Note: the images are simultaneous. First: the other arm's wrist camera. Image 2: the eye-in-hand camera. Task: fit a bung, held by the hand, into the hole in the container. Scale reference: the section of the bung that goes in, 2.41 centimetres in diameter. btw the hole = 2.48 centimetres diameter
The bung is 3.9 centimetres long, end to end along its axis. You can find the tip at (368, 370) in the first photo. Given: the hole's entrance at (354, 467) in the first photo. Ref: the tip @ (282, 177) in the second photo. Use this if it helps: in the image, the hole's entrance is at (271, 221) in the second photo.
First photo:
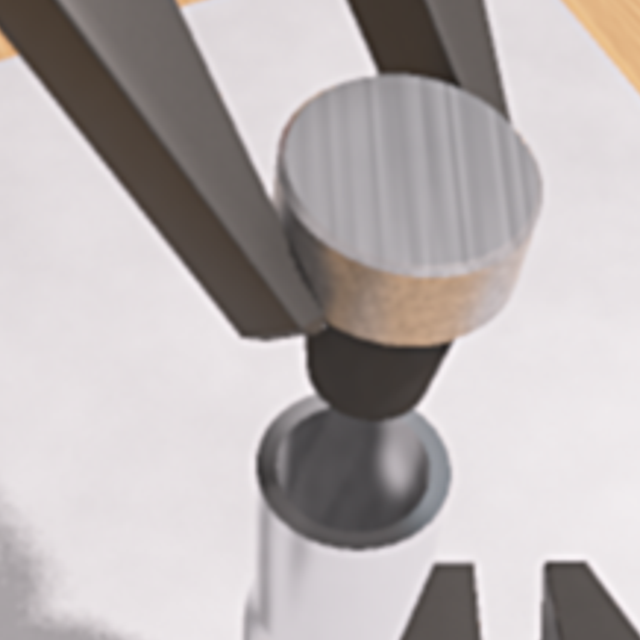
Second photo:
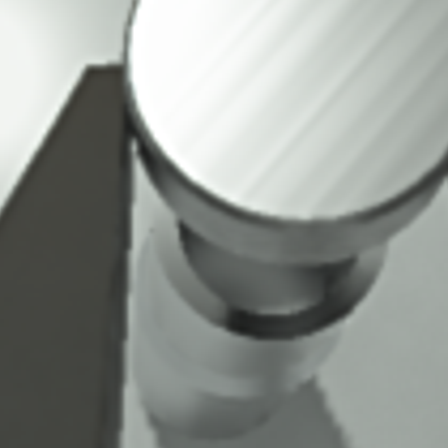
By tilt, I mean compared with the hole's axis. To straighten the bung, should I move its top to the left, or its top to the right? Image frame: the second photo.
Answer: Top to the right
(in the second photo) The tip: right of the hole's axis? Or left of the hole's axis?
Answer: Left
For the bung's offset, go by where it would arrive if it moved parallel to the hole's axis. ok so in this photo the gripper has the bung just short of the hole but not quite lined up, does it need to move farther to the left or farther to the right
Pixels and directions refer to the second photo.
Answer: farther to the right
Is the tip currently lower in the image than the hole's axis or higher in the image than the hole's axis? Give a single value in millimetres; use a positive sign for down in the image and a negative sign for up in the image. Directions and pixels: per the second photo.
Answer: 0
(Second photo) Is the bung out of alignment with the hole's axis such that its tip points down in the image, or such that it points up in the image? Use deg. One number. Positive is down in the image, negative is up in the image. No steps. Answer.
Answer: 3
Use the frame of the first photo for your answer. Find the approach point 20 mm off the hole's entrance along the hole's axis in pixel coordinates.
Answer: (362, 387)
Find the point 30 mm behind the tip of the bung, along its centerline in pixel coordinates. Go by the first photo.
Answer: (401, 219)
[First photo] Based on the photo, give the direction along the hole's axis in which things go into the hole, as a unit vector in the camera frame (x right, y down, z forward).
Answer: [-0.08, 0.45, 0.89]
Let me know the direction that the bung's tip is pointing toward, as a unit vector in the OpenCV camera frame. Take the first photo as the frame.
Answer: [-0.15, 0.44, 0.88]
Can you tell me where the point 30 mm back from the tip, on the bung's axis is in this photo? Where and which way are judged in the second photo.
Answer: (298, 86)
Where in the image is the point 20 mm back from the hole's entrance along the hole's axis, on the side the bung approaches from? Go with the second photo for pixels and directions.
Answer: (287, 183)
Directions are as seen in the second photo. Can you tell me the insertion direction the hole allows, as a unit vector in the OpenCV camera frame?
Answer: [-0.03, 0.23, 0.97]
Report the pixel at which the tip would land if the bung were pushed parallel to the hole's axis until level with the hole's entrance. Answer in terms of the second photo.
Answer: (264, 221)
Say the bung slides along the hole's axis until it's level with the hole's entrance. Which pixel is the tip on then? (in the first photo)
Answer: (358, 463)
